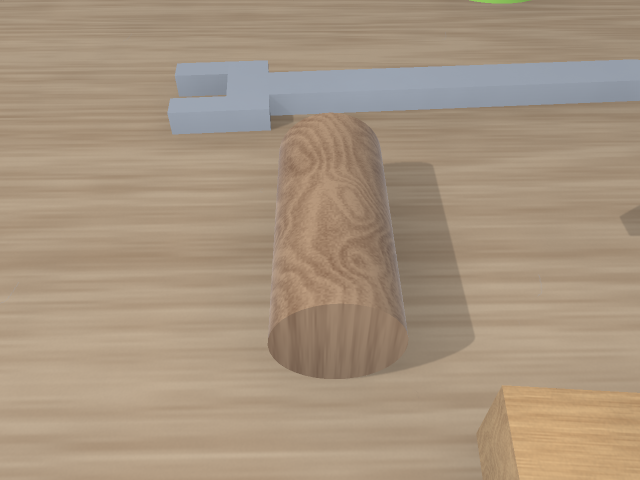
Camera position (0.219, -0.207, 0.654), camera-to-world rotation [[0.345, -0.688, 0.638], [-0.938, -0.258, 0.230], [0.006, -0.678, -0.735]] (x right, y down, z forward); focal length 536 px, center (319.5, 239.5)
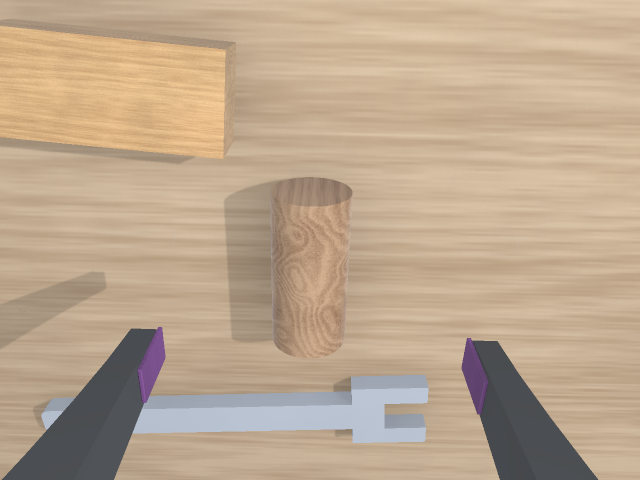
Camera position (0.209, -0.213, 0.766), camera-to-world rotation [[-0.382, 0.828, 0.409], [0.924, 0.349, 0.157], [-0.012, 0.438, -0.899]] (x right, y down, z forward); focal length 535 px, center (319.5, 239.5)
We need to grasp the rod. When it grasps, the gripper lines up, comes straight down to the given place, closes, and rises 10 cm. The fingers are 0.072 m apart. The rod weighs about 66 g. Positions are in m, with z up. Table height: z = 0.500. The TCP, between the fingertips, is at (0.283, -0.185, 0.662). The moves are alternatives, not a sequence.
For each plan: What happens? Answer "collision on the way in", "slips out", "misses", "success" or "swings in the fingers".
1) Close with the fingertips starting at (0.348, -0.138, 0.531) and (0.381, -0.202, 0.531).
slips out
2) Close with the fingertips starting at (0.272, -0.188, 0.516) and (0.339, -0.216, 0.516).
slips out
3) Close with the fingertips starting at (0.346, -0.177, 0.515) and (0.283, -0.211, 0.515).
collision on the way in
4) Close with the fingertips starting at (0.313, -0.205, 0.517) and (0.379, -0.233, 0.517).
collision on the way in
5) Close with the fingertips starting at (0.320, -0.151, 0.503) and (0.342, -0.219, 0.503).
success
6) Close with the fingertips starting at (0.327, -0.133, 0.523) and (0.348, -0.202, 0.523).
success
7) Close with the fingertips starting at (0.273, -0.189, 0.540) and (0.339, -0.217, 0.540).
misses
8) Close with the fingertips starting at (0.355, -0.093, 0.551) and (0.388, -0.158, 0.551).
misses
